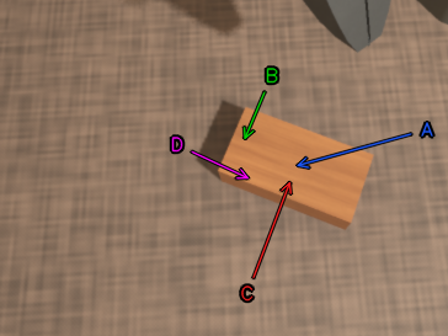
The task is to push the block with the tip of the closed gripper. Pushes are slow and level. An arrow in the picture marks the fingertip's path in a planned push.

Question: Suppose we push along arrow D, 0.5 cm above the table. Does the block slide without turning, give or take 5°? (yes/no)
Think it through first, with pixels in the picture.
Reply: The push goes from (191, 151) to (247, 177).
In the picture, it goes mostly right.
The center of mass is at (295, 168).
The push's line passes below the center of mass.
Pushing right, below the center of mass, turns it counterclockwise.
Answer: no
